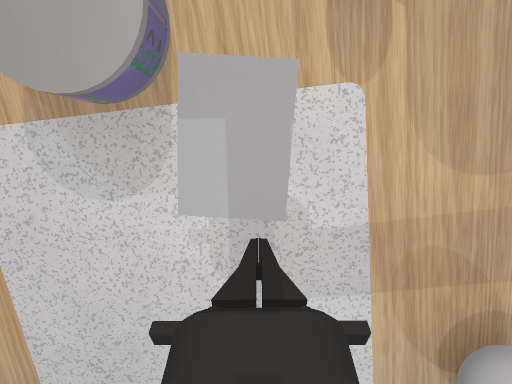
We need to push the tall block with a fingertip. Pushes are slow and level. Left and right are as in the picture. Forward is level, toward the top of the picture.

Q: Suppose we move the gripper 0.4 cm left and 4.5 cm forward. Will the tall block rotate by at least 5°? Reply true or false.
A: false
